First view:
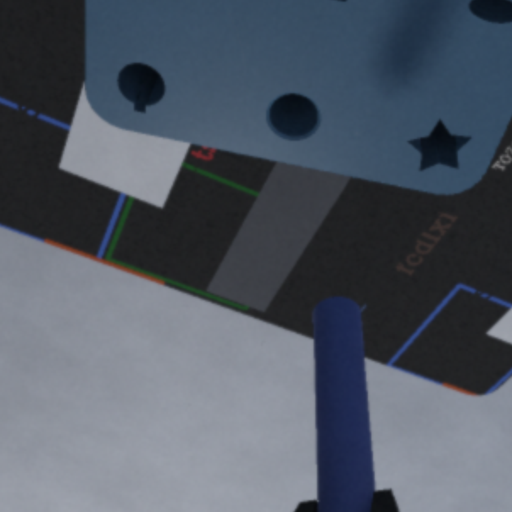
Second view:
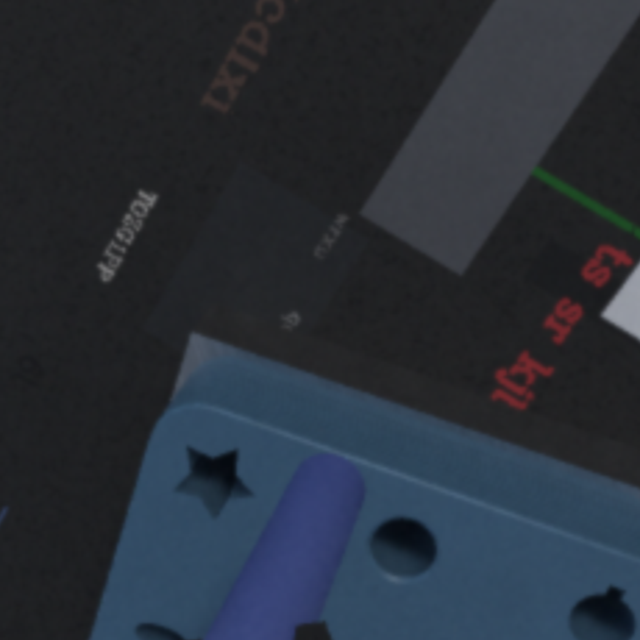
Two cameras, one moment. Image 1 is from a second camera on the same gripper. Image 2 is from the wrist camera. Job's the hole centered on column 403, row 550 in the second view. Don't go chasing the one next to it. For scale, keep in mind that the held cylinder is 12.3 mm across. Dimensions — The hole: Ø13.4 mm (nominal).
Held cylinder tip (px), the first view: (336, 309)
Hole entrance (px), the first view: (293, 117)
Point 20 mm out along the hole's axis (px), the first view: (288, 159)
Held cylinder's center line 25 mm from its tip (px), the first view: (340, 388)
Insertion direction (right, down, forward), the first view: [0.06, -0.69, 0.72]
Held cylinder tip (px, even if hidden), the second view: (329, 485)
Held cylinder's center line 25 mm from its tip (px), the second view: (301, 548)
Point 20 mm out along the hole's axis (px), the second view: (397, 598)
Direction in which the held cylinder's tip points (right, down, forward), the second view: [0.29, -0.21, 0.93]
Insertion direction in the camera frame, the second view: [0.23, -0.25, 0.94]
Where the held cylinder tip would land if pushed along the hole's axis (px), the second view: (353, 399)
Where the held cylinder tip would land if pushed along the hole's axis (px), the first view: (339, 208)
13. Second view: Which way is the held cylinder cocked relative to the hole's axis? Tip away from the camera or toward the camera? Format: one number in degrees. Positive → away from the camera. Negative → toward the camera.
1.4
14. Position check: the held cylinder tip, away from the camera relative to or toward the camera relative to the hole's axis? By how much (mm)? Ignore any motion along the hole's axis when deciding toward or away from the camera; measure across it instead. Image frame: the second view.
Toward, 30.2 mm
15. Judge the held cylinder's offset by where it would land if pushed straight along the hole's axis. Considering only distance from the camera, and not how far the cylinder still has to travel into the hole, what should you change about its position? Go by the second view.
Move it farther from the camera
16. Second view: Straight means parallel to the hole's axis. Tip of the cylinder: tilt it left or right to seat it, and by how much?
Left by 3.7°
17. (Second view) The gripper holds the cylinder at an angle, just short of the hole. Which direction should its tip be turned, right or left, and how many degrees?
Left, 3.7 degrees
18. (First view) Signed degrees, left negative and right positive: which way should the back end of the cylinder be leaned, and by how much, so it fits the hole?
-3.7°
